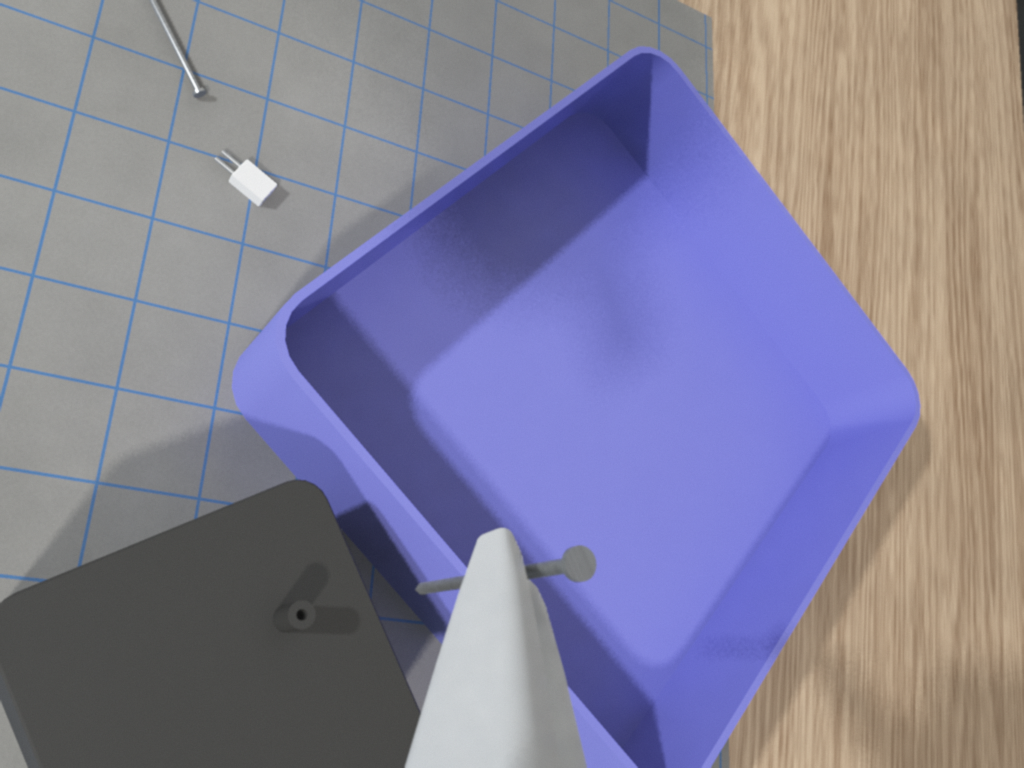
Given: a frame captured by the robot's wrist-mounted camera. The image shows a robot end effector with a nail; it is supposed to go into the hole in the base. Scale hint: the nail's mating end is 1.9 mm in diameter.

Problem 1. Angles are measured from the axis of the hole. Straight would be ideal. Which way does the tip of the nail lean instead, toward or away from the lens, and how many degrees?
Away from the lens, 4°

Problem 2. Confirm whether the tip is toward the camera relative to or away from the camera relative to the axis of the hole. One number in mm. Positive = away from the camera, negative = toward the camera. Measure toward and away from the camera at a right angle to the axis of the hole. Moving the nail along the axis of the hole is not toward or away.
-1.9

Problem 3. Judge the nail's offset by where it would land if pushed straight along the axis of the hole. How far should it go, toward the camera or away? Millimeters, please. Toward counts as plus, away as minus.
-1.9 mm

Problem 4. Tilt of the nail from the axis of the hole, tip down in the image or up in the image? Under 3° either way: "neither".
neither

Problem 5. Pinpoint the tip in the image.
(416, 589)

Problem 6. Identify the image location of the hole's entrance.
(301, 614)

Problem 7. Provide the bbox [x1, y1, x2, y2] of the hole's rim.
[296, 608, 307, 620]

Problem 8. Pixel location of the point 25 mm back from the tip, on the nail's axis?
(478, 579)

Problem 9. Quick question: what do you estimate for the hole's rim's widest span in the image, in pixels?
12 px

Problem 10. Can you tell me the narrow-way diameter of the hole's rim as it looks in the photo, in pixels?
11 px

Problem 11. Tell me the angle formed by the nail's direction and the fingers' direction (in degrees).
40°

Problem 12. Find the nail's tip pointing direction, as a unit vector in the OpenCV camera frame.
[-0.44, 0.24, 0.86]

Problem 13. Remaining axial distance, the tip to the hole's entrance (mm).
66.2 mm

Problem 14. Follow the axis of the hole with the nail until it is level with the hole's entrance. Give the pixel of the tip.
(293, 618)

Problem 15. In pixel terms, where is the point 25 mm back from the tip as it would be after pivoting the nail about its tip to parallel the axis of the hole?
(487, 572)
